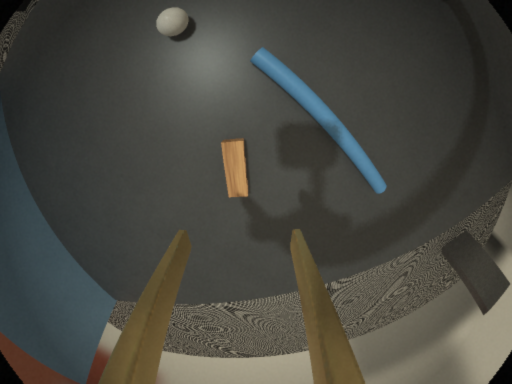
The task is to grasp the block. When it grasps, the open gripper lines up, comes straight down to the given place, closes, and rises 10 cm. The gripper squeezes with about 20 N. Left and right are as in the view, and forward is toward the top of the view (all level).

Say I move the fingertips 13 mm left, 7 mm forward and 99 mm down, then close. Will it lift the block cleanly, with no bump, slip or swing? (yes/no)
yes

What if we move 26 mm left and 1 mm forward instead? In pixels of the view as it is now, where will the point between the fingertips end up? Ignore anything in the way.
(194, 236)

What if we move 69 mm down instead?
(244, 185)

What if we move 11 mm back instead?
(240, 252)

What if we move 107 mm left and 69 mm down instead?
(139, 186)
